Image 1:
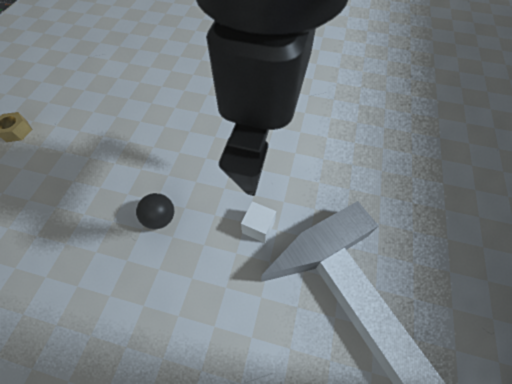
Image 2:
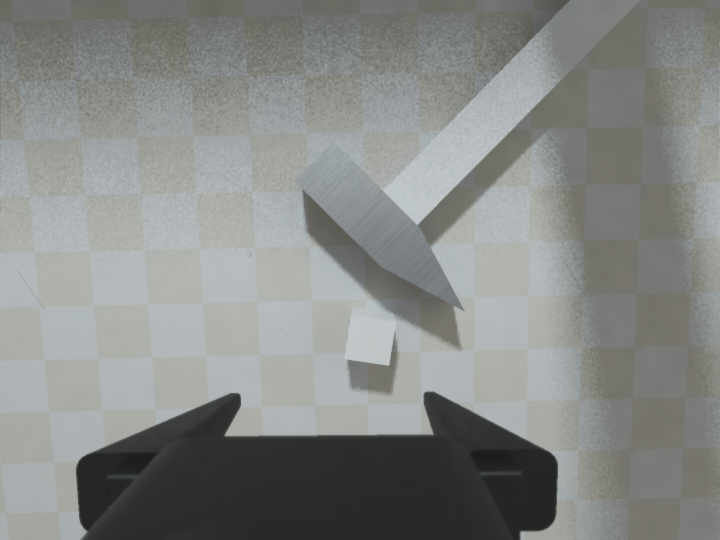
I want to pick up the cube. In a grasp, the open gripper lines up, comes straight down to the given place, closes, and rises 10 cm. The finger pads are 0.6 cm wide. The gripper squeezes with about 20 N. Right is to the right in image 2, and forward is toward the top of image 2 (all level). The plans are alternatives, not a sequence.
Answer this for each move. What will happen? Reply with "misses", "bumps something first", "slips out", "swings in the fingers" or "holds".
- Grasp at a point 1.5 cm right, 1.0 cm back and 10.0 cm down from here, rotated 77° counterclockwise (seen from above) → holds
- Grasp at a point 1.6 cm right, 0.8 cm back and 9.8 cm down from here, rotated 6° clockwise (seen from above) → holds
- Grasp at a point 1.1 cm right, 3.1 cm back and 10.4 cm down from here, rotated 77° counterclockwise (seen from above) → bumps something first
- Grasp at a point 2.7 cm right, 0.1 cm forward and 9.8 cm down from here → holds
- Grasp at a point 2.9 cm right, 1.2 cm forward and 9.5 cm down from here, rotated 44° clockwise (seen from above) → slips out
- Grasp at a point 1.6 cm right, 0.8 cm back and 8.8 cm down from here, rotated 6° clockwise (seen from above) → holds
